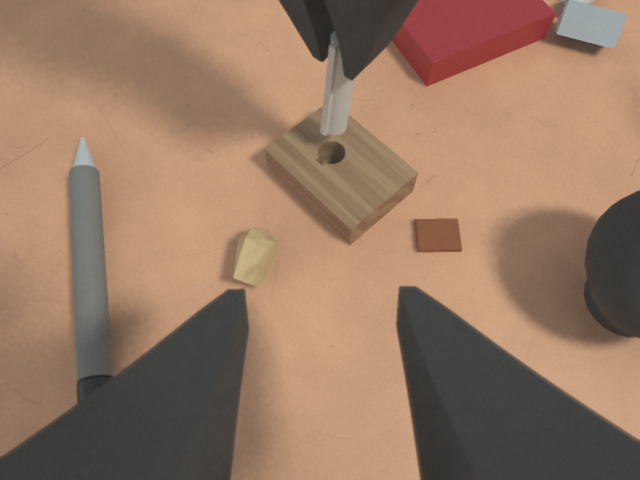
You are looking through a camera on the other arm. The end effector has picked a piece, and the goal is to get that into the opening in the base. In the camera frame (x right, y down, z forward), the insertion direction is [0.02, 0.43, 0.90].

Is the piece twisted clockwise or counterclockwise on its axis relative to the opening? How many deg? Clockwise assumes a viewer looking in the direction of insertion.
Counterclockwise, 4°
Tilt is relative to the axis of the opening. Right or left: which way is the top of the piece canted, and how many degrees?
Right, 5 degrees
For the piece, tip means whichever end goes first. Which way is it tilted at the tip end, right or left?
left
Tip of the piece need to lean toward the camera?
No
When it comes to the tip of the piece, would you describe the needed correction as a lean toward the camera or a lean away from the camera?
Away
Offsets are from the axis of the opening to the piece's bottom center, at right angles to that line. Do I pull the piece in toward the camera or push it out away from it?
Pull it in toward the camera, 4.9 mm.
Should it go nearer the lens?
Yes
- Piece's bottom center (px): x=333, y=126
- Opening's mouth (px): x=331, y=152
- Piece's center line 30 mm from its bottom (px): x=341, y=72
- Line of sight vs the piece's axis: 40°
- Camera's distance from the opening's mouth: 22.9 cm
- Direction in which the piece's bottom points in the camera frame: [-0.07, 0.46, 0.88]
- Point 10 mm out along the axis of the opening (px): x=331, y=138
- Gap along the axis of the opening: 12.0 mm
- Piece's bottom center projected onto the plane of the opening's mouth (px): x=333, y=143
